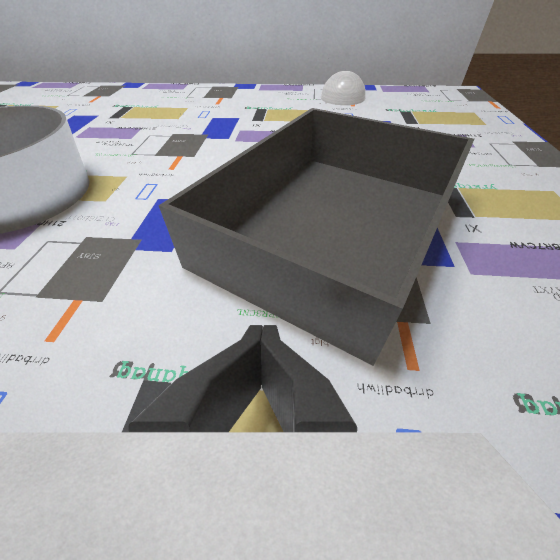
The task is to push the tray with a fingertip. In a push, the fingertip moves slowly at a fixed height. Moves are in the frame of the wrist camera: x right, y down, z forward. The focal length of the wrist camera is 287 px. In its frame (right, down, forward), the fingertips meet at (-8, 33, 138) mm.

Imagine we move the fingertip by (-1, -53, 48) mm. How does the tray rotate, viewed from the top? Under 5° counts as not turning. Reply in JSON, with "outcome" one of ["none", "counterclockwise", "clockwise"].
{"outcome": "clockwise"}

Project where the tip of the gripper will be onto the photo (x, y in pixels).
(266, 248)

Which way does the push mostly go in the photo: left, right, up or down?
up

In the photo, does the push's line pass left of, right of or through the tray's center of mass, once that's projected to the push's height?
Left of it

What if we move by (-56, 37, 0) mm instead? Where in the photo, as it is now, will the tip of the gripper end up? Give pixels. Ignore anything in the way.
(147, 423)

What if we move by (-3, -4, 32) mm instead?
(261, 328)

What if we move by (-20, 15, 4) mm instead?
(223, 377)

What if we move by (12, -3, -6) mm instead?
(289, 345)

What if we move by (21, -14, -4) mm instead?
(307, 320)
